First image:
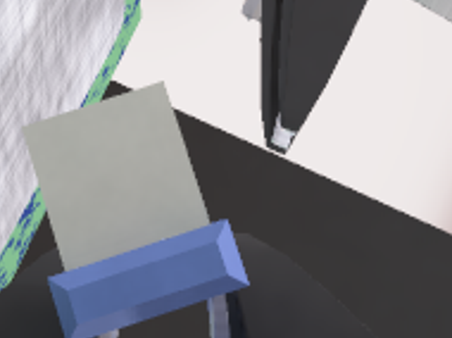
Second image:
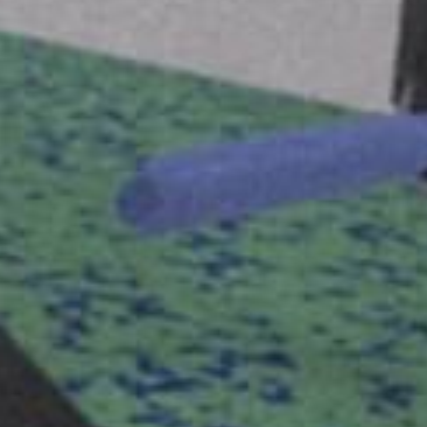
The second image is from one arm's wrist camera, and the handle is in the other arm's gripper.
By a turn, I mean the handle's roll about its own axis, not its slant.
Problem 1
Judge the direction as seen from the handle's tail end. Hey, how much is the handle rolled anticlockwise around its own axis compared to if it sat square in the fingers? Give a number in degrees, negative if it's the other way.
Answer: 18
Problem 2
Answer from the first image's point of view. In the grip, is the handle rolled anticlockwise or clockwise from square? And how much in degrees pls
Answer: Anticlockwise, 18°
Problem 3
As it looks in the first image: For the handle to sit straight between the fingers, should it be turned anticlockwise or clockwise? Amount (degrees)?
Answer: Clockwise, 18°
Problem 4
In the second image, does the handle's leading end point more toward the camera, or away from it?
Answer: Toward
